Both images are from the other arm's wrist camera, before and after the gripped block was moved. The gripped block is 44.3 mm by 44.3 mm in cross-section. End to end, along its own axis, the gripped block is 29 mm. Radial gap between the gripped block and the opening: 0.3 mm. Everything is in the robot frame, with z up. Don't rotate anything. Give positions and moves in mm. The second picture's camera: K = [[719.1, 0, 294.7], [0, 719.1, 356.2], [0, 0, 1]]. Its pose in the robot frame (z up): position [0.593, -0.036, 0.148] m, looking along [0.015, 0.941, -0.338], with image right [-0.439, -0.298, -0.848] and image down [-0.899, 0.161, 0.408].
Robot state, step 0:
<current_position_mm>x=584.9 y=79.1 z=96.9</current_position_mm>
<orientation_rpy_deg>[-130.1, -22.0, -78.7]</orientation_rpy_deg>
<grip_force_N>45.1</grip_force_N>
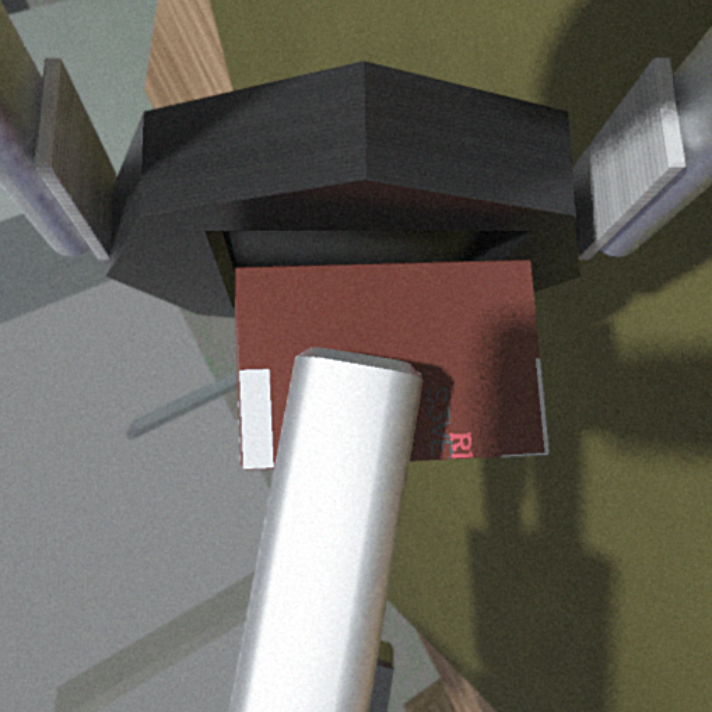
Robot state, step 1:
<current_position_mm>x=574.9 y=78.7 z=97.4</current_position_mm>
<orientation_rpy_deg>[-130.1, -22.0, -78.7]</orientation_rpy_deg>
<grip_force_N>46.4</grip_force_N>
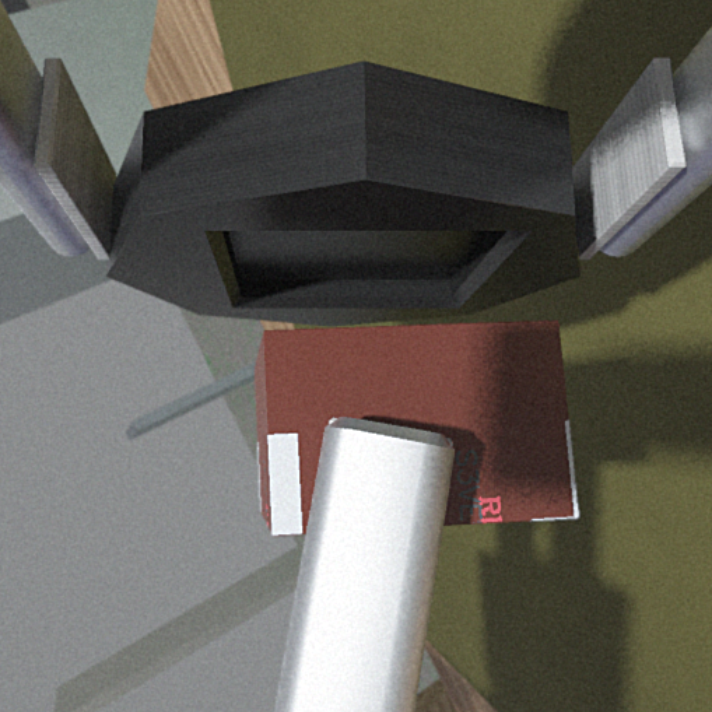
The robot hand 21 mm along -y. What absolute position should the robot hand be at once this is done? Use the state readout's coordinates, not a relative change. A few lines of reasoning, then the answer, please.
Now at x=574.9 y=78.7 z=97.4
Move by x=0.0 y=-21.0 z=0.0
x: 574.9 + 0.0 = 574.9
y: 78.7 - 21.0 = 57.7
z: 97.4 + 0.0 = 97.4
Answer: x=574.9 y=57.7 z=97.4
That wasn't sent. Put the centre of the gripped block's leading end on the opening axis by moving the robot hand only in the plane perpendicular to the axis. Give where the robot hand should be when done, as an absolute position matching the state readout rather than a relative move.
x=576.7 y=81.7 z=100.9
